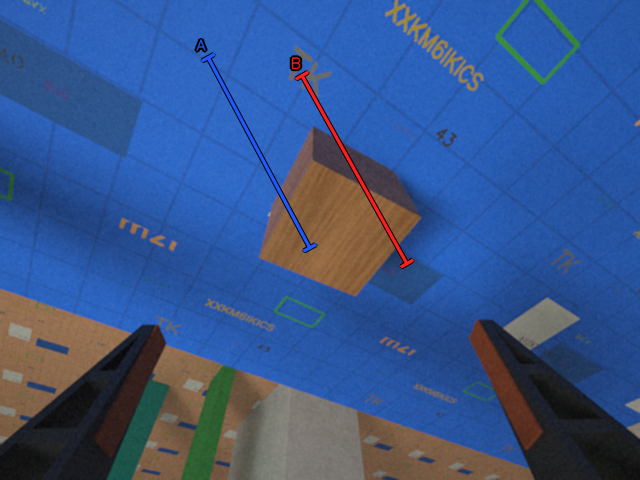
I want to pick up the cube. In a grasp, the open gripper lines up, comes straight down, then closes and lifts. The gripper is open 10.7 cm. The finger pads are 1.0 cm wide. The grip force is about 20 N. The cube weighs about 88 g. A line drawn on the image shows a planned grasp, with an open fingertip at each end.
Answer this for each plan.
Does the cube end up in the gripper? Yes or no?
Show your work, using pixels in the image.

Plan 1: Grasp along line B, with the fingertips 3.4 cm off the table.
Open fingertips: [302, 75] and [406, 263]
Way in: clear.
The fingers overlap it by 1.9 cm from their tips.
They meet a corner or a slope.
That's too steep for friction to hold.
Answer: No
